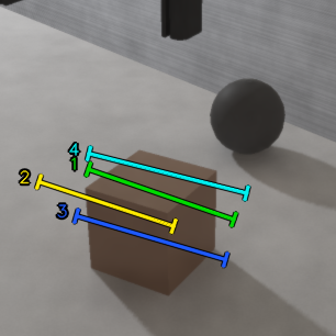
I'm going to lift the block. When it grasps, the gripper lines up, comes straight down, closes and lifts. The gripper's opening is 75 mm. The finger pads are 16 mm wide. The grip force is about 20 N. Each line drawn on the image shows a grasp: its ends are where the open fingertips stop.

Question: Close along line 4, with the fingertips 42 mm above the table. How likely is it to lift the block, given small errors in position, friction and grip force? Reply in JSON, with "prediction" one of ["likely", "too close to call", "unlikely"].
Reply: {"prediction": "unlikely"}
